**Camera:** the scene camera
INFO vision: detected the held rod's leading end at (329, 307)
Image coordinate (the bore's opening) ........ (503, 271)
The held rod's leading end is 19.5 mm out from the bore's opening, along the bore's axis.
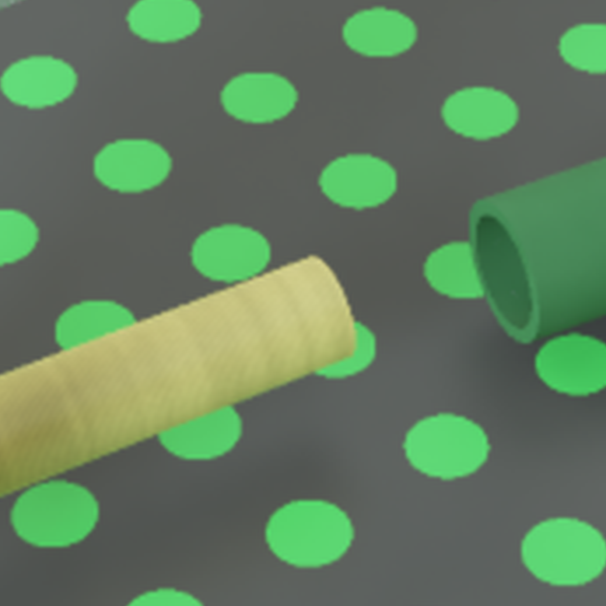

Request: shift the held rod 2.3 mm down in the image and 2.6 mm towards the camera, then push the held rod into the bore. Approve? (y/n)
No. That move goes the wrong way. Tilt the held rod's tail end 2° up in the image, pivoting on its tip. Move the held rod 2.3 mm down in the image and 2.6 mm away from the camera. Then push it straight in.

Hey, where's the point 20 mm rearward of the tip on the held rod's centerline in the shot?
(146, 379)

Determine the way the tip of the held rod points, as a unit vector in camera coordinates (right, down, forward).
[0.86, -0.34, 0.37]

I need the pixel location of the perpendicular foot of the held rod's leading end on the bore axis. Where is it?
(330, 332)

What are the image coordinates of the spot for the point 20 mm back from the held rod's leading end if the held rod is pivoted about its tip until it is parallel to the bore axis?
(142, 372)

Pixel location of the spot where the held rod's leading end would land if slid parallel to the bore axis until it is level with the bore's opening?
(504, 247)
